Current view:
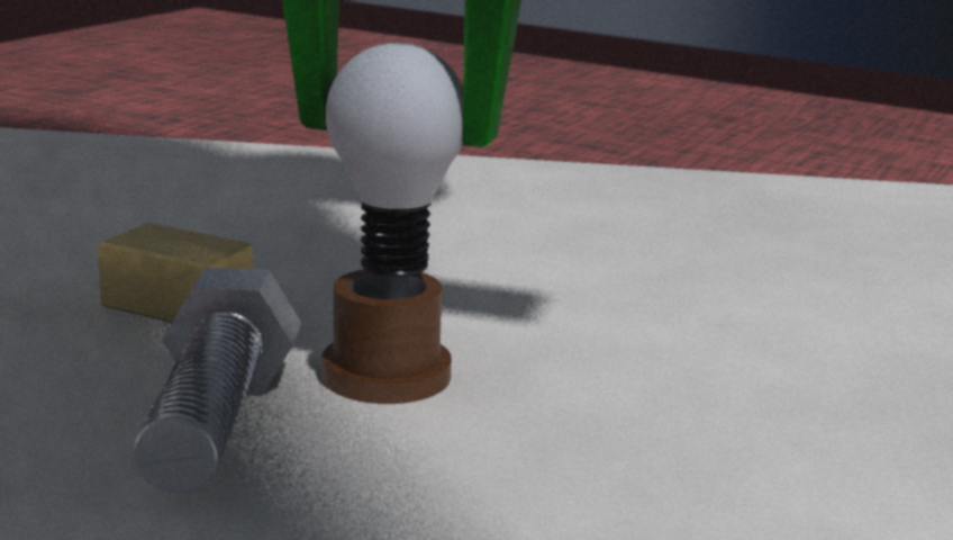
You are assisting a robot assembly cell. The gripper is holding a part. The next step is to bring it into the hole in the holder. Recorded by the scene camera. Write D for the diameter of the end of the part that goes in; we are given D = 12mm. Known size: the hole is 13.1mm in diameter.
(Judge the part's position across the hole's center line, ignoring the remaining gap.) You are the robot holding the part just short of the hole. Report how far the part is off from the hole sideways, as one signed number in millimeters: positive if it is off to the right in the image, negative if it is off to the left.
+1.1 mm
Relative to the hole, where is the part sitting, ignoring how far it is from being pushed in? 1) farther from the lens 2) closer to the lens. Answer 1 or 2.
1
